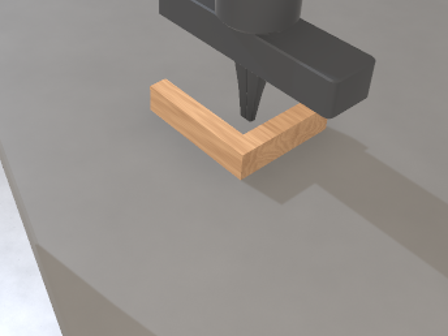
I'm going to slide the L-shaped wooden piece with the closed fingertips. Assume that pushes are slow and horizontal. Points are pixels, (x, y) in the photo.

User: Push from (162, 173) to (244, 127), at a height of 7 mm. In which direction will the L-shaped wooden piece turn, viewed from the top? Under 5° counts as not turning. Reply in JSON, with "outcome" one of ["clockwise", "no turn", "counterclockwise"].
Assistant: {"outcome": "no turn"}
